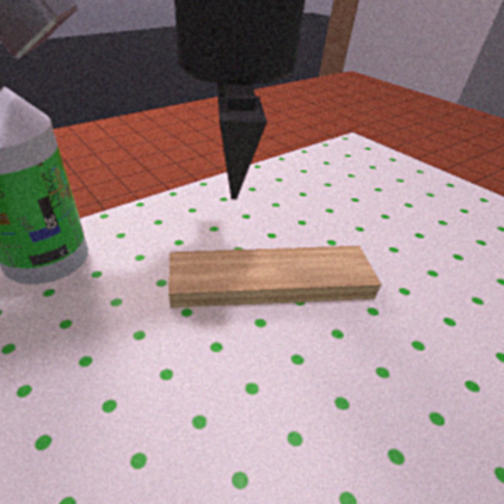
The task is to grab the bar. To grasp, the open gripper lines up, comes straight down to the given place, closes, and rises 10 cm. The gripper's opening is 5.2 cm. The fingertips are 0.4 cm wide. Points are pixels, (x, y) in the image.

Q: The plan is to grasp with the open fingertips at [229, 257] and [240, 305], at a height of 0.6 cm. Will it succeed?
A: Yes.
